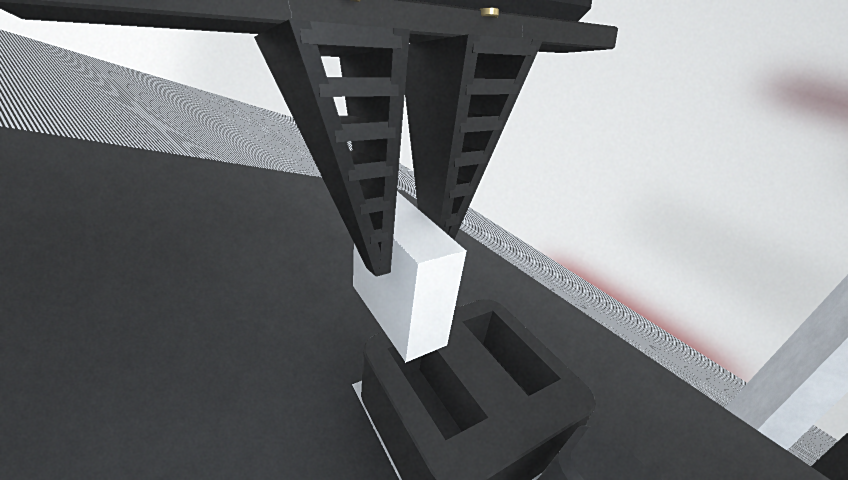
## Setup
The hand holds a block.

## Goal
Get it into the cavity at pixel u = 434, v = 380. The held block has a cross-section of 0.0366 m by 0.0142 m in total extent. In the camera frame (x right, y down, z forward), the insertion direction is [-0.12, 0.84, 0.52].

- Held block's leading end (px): (396, 313)
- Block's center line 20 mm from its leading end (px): (401, 262)
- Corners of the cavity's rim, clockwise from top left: (387, 348), (425, 334), (488, 417), (445, 440)
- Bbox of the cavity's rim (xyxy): [387, 334, 488, 440]
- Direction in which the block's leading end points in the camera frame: [-0.11, 0.84, 0.53]
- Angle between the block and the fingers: 12 degrees
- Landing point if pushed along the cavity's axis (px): (390, 363)
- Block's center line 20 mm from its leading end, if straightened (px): (402, 262)
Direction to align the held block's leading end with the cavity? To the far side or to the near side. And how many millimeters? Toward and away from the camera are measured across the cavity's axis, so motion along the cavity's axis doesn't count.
4 mm to the near side
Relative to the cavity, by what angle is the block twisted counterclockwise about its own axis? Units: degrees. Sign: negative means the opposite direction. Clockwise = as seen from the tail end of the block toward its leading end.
1
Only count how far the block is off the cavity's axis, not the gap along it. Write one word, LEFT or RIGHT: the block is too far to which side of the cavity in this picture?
LEFT
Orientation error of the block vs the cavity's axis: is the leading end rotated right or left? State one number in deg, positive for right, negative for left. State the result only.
1
